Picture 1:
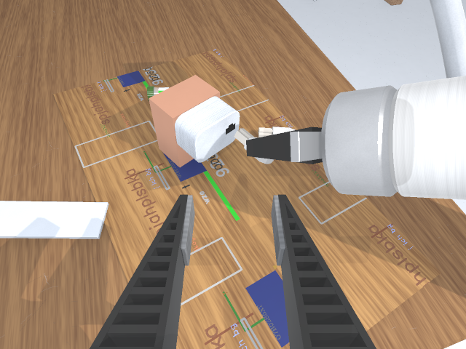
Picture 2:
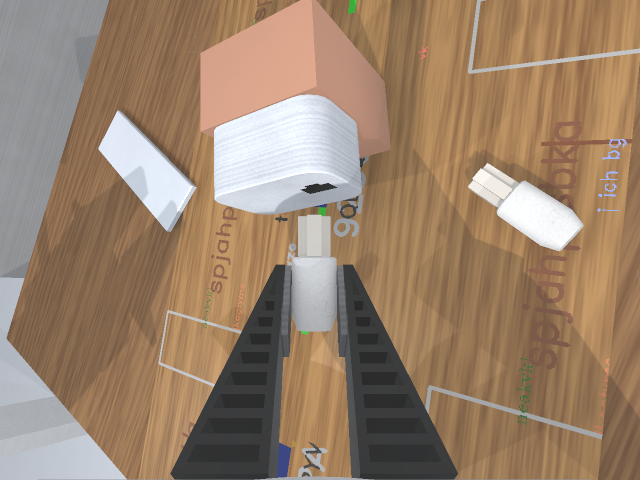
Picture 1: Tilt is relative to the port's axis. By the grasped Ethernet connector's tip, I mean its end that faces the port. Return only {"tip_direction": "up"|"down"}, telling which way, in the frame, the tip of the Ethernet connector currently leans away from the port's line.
{"tip_direction": "up"}
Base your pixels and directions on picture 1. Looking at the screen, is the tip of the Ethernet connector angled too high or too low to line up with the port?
Too high
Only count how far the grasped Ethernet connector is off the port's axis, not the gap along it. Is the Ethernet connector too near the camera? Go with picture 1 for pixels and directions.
Yes
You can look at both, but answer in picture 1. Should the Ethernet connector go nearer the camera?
No
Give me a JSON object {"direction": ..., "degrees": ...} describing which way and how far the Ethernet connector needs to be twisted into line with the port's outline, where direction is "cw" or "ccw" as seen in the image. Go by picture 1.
{"direction": "ccw", "degrees": 32}
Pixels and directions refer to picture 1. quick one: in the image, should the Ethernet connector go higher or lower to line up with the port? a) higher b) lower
b
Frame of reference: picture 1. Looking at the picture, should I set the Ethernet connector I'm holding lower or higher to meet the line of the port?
lower
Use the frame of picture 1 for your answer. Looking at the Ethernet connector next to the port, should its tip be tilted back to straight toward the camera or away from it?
Its tip should be tilted back toward the camera.
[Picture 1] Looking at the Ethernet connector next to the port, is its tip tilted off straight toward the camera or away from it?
Its tip is tilted off away from the camera.
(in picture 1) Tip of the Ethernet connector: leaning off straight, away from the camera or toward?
Away
